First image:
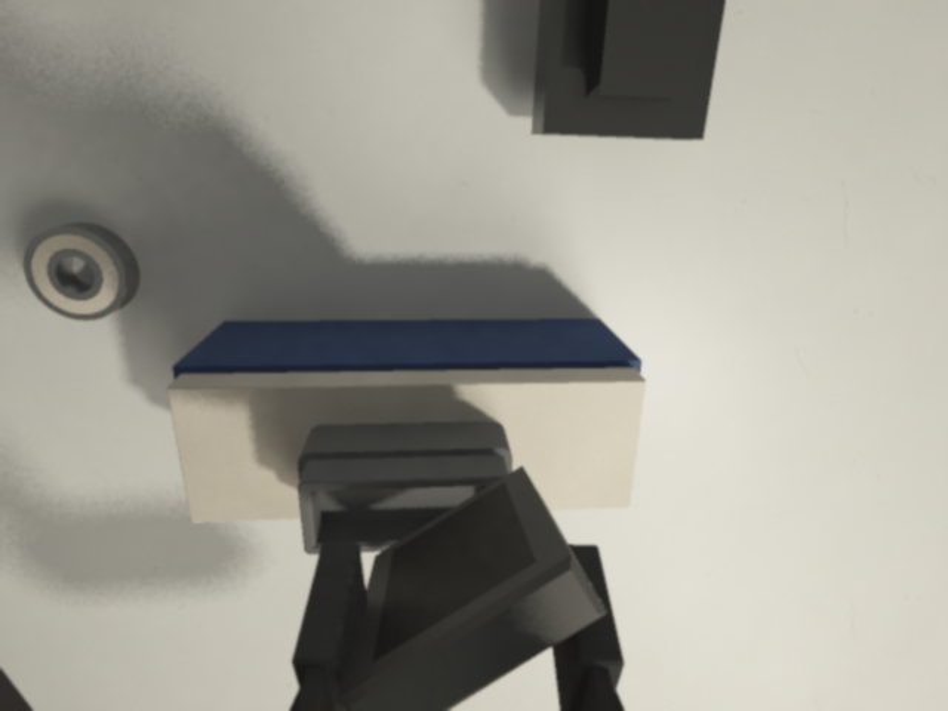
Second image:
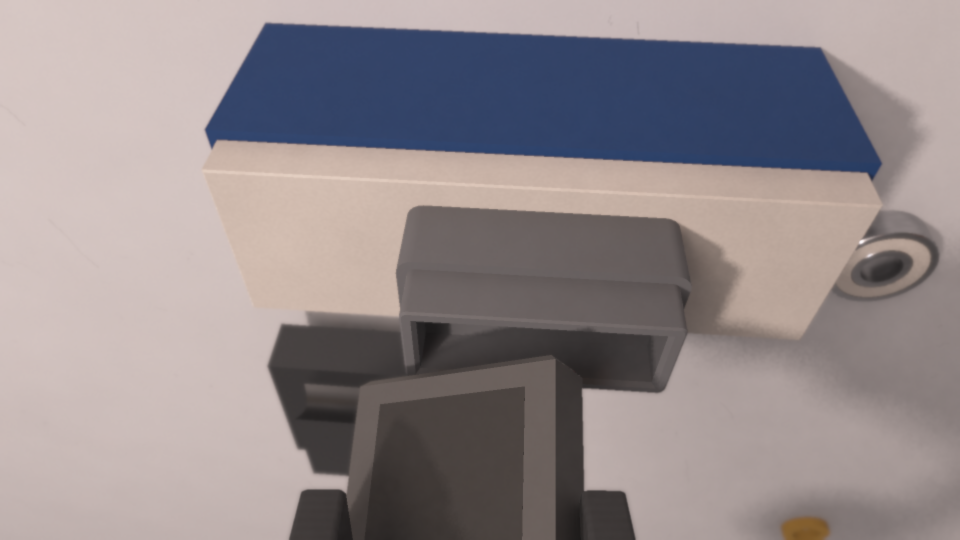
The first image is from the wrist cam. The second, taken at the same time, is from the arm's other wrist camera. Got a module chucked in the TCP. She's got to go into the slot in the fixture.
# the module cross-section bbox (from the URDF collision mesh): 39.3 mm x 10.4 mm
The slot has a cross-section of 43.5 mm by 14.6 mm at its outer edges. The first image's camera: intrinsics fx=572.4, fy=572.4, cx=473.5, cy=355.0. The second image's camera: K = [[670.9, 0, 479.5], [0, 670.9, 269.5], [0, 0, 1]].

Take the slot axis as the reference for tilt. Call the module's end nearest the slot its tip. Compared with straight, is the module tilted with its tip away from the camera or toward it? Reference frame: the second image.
It's tilted with its tip toward the camera.
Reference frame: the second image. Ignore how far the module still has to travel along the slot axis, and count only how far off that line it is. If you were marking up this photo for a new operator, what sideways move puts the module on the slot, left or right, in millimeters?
Right, 12.6 mm
